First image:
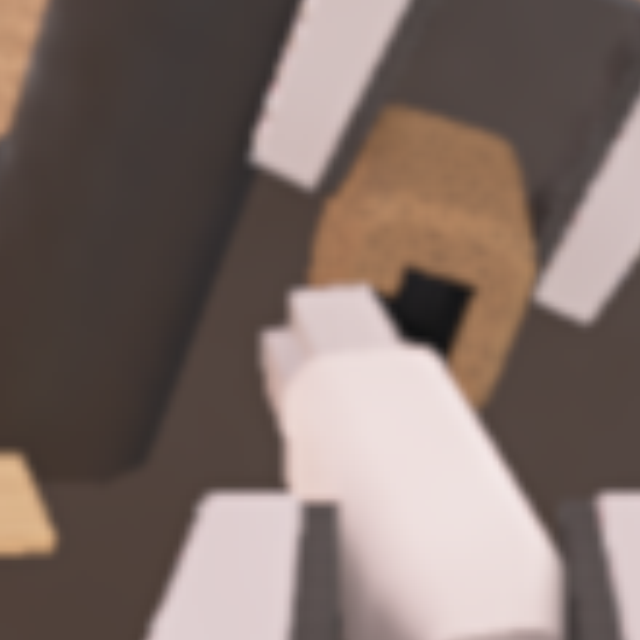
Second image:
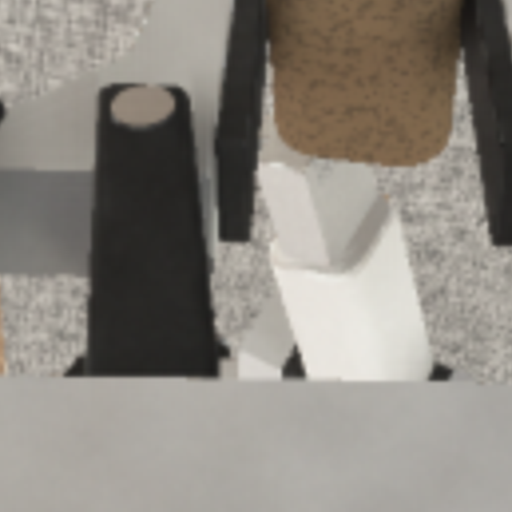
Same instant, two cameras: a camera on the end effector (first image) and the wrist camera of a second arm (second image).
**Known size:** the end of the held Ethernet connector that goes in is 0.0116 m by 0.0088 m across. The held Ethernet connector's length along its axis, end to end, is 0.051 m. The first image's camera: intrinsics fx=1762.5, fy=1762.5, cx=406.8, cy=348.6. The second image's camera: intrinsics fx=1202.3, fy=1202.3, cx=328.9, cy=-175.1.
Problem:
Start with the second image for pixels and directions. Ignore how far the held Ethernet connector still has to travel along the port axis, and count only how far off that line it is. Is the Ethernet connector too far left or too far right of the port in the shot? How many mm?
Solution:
Left, 8 mm

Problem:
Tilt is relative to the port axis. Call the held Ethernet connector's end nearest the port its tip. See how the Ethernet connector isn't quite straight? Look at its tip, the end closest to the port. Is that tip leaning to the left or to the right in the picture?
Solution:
Left

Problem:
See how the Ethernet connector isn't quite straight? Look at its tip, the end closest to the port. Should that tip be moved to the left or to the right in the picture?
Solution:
Right

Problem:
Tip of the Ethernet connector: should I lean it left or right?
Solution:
Right.

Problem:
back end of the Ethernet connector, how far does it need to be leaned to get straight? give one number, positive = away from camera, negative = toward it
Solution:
+8.3°

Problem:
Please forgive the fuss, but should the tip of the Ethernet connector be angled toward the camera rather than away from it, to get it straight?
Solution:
Yes

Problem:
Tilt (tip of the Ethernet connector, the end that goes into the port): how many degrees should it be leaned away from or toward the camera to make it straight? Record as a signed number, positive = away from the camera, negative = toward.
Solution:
-8.3°

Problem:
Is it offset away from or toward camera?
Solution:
Away

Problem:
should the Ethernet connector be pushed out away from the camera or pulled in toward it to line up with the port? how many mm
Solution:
pulled in toward the camera, 2 mm

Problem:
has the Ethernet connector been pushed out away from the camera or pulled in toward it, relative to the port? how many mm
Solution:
pushed out away from the camera, 2 mm
